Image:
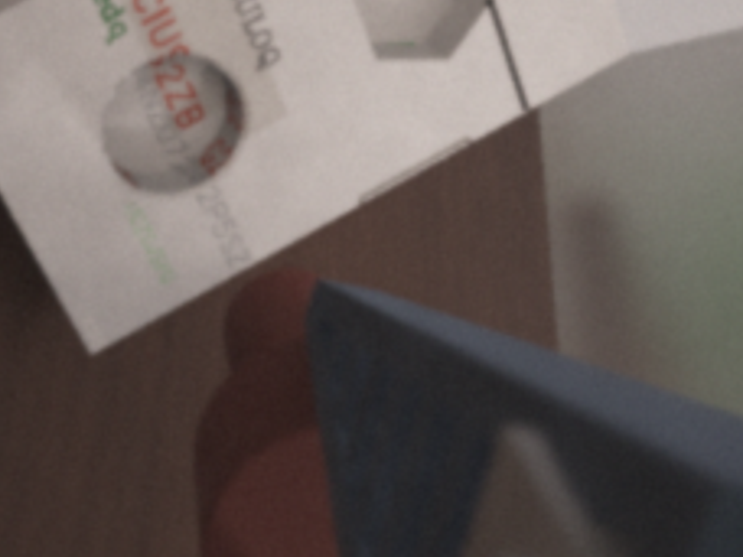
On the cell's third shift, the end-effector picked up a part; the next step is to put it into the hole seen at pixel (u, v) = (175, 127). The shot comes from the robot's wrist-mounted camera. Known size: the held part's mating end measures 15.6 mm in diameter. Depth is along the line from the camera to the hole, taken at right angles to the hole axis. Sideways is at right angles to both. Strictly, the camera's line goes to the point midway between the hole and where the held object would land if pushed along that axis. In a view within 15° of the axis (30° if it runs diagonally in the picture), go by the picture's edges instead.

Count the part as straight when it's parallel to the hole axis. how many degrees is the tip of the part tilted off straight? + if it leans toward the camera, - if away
-17.5°
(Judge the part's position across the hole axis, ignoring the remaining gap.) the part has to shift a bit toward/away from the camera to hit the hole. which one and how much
toward, 16.7 mm
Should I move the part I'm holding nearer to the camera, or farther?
I should move it nearer.
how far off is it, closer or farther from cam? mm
farther, 16.7 mm
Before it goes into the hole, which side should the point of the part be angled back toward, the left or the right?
It should be angled back toward the left.
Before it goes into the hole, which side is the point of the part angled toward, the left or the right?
It's angled toward the right.
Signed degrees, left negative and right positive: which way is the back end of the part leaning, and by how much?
-7.9°
